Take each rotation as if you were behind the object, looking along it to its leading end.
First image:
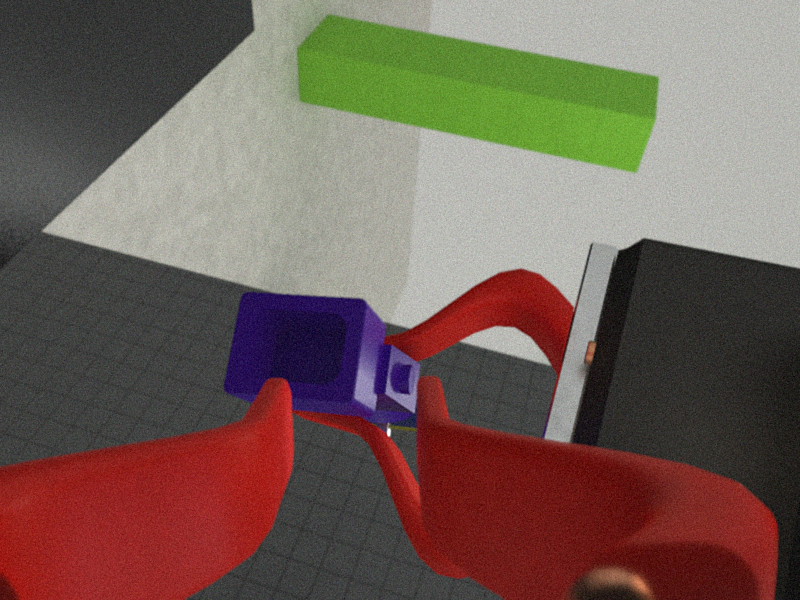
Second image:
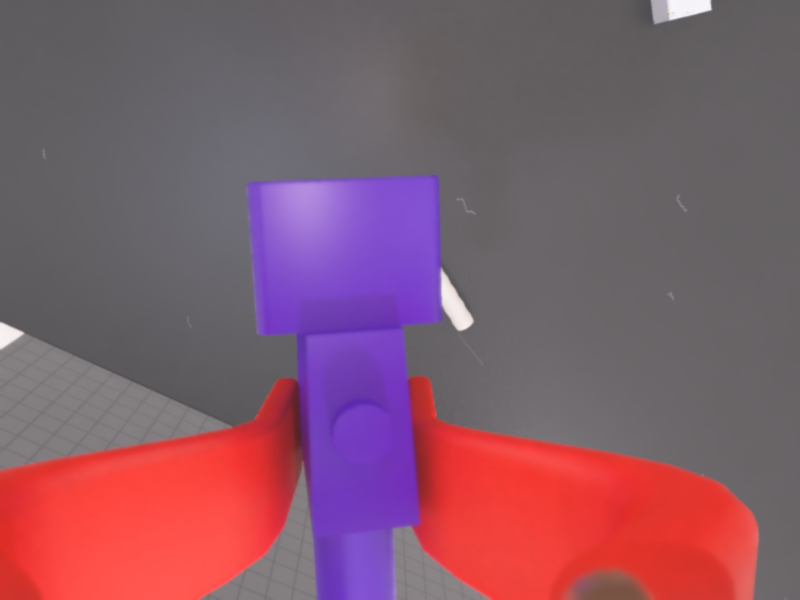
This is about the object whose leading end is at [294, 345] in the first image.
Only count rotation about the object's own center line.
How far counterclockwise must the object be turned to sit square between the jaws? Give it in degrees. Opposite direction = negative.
10
